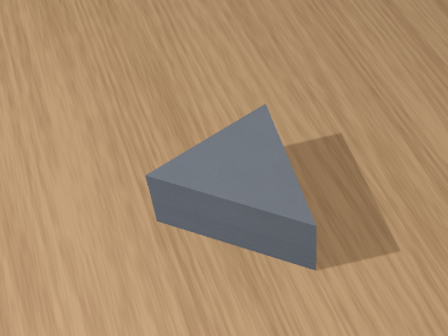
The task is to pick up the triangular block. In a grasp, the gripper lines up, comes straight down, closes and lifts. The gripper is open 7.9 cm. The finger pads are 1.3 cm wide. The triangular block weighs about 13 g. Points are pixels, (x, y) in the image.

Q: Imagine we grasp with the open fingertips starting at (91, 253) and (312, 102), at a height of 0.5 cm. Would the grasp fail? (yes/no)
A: no
